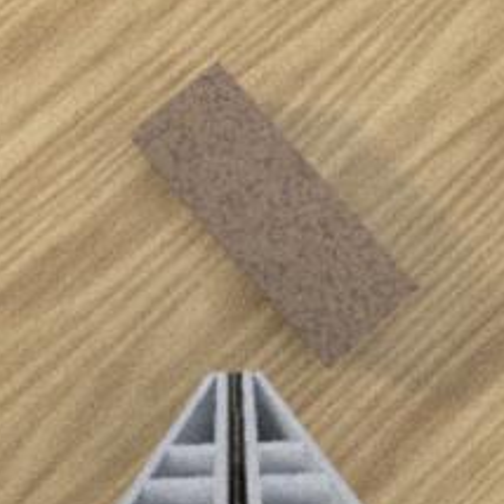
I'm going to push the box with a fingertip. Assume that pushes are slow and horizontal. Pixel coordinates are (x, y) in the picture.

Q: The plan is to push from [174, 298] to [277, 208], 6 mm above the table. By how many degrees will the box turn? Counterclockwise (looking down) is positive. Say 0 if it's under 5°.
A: 0
